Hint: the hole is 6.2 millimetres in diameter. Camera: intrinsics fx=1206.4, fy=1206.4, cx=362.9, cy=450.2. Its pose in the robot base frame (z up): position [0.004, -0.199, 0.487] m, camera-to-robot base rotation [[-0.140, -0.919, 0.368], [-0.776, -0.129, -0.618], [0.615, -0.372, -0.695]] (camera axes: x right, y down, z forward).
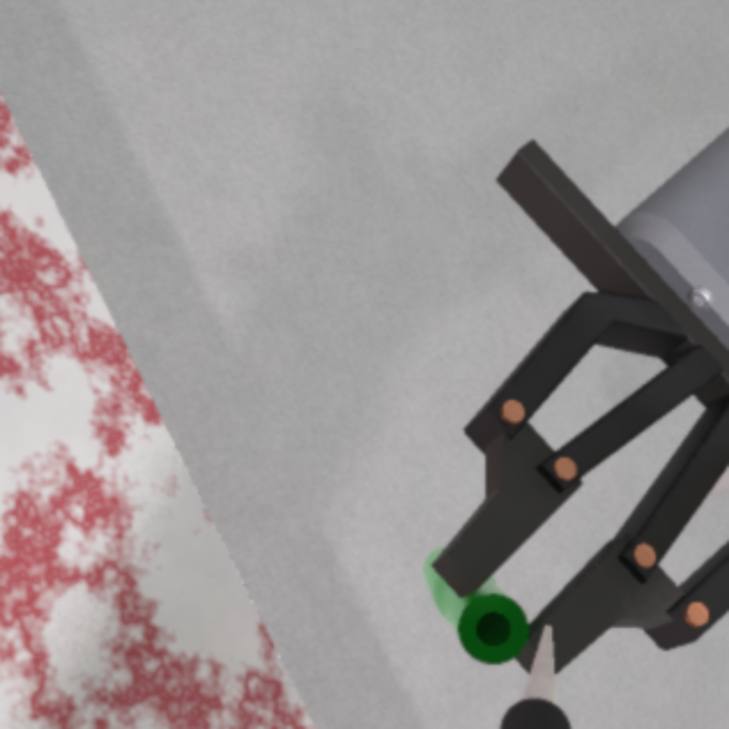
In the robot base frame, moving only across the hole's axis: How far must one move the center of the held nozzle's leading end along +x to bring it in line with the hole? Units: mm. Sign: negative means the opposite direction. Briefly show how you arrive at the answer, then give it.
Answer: Move right ≈ -5.9 mm, along [-0.15, -0.76, 0.63]
Move toward the bottom of the picture ≈ 3.5 mm, along [-0.93, -0.11, -0.35]
x: -5.9 × -0.15 + 3.5 × -0.93 = -2.4 mm
So: -2.4
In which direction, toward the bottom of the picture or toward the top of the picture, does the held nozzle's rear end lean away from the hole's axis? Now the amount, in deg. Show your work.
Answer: Tip at (548, 628)
30 mm back along its center line: (542, 679)
If it were straight, that would be at (578, 653)
The difference has a component of 26.6 px toward the bottom of the picture
At about 7.69 px/mm, that's 26.6 / 7.69 = 3.5 mm
Its rear end leans asin(3.5 / 30) = 7° that way, so its tip points toward the top of the picture
So: Down, 7°
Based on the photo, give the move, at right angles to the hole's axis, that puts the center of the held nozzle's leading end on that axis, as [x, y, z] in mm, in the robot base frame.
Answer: [-2.4, 4.2, -4.9]
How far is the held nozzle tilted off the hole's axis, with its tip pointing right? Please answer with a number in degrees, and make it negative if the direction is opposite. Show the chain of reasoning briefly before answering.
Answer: Tip at (548, 628)
30 mm back along its center line: (542, 679)
If it were straight, that would be at (578, 653)
The difference has a component of 36.1 px left
At about 7.67 px/mm, that's 36.1 / 7.67 = 4.7 mm
Its rear end leans asin(4.7 / 30) = 9° that way, so its tip points right
So: 9
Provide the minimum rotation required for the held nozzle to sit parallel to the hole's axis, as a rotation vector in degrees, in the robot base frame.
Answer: [9, 6, -1]
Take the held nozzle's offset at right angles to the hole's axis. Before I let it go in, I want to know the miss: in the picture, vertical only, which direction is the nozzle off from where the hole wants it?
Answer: Up
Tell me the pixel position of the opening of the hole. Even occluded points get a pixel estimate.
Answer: (493, 629)
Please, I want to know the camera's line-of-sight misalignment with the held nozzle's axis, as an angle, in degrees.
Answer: 13°
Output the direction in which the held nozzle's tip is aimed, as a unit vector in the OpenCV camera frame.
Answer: [0.18, -0.08, 0.98]
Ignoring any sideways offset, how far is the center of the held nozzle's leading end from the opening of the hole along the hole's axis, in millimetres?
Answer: Can't tell exactly when looking along the axis: roughly 18 to 41 mm. A side view would help.
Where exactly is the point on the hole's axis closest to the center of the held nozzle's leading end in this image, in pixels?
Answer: (509, 650)
